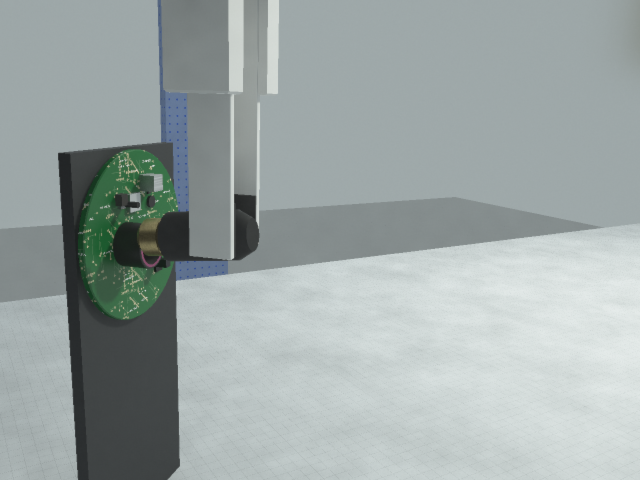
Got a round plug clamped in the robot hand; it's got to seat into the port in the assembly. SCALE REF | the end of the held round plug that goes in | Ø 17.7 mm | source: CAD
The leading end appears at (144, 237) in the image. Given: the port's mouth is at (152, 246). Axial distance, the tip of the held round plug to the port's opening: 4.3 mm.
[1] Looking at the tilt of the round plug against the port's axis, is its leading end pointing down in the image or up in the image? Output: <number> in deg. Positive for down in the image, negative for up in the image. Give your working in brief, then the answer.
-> Leading end at (144, 237)
50 mm back along its center line: (242, 234)
If it were straight, that would be at (242, 246)
The difference has a component of 11.8 px up in the image
At about 2.23 px/mm, that's 11.8 / 2.23 = 5.3 mm
Its back end leans asin(5.3 / 50) = 6° that way, so its leading end points down in the image
Answer: 6
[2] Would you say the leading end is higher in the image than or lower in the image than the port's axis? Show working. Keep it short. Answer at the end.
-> Leading end at (144, 237), port at (152, 246)
Gap along the axis ≈ 4.3 mm
Pushed straight in, it lands at (136, 236)
Its miss has a component of 8.5 px up in the image
Scale that way ≈ 2.06 px/mm
Offset = 8.5 / 2.06 = 4.1 mm
Answer: higher
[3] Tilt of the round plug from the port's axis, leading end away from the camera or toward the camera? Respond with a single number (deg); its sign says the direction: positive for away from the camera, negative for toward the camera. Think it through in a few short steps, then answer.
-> If it were straight, the round plug would be seen about 59° from end-on
It's seen about 58° from end-on
Its back end leans 59 - 58 = 1° toward the camera, so its leading end points away from the camera
Answer: 1
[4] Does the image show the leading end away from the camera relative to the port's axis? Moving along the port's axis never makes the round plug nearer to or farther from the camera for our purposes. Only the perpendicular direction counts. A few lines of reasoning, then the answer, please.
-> Leading end at (144, 237), port at (152, 246)
Gap along the axis ≈ 4.3 mm
Pushed straight in, it lands at (136, 236)
Its miss has a component of 17.3 px toward the camera
Scale that way ≈ 1.1 px/mm
Offset = 17.3 / 1.1 = 15.7 mm
Answer: no
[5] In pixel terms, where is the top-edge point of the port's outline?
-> (154, 228)
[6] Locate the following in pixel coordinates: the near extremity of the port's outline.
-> (142, 245)
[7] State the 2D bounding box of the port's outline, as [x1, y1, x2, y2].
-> [142, 228, 161, 264]
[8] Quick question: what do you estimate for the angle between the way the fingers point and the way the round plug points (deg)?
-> 84 deg
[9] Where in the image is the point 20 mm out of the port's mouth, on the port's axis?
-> (188, 250)
